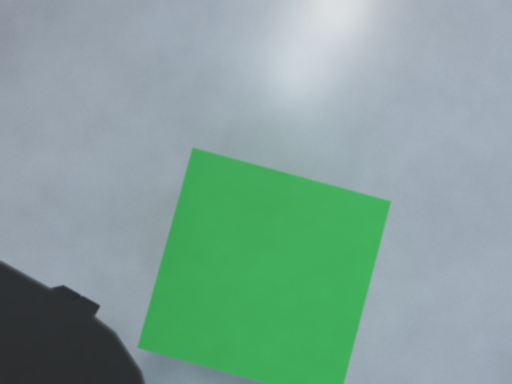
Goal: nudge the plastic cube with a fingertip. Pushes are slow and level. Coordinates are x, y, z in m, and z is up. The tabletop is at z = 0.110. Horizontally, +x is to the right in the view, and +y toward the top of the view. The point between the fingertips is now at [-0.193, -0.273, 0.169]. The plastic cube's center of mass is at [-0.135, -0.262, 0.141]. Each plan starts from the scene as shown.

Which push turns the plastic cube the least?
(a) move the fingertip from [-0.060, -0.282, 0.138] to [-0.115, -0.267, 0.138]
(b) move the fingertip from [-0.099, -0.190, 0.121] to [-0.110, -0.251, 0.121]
(a)

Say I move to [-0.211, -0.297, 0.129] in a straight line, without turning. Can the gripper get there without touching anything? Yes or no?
Yes
